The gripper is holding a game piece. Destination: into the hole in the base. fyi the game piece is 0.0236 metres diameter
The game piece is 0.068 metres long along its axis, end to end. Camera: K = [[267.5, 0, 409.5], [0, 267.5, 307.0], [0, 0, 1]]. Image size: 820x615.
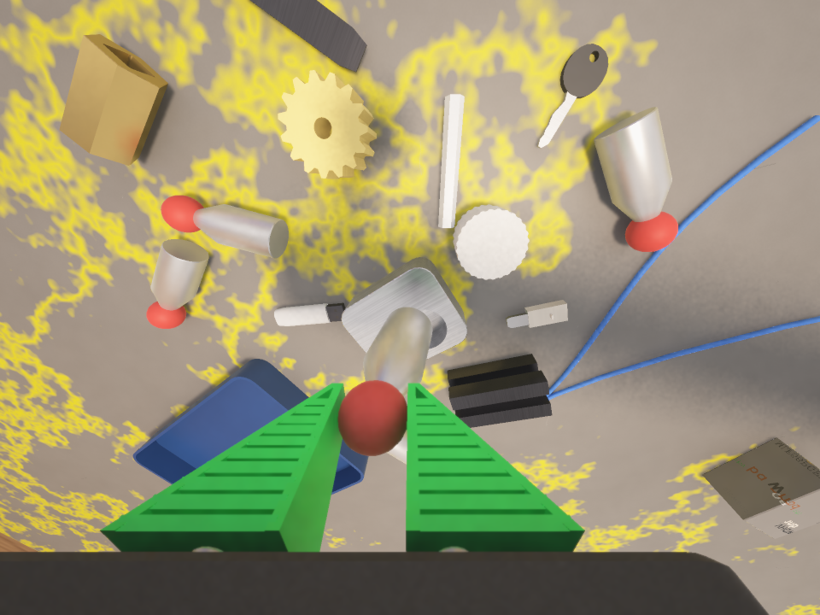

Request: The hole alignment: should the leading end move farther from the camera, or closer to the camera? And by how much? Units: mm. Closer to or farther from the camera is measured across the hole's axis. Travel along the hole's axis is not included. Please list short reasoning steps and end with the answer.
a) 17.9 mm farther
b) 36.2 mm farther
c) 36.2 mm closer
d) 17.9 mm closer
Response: Leading end at (408, 328), hole at (424, 330)
Gap along the axis ≈ 30.6 mm
Pushed straight in, it lands at (413, 302)
Its miss has a component of 26.0 px closer to the camera
Scale that way ≈ 1.45 px/mm
Offset = 26.0 / 1.45 = 17.9 mm
Answer: a
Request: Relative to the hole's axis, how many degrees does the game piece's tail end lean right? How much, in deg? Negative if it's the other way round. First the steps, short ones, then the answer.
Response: Leading end at (408, 328)
50 mm back along its center line: (380, 399)
If it were straight, that would be at (396, 404)
The difference has a component of 16.3 px left
At about 3.05 px/mm, that's 16.3 / 3.05 = 5.3 mm
Its tail end leans asin(5.3 / 50) = 6° that way, so its leading end points right
Answer: -6
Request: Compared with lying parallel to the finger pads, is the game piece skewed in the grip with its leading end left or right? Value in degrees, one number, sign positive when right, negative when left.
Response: 11
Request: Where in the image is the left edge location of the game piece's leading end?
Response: (386, 324)
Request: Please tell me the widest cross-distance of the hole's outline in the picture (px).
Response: 46
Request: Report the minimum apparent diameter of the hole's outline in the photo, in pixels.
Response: 39
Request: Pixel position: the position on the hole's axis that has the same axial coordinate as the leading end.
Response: (422, 359)
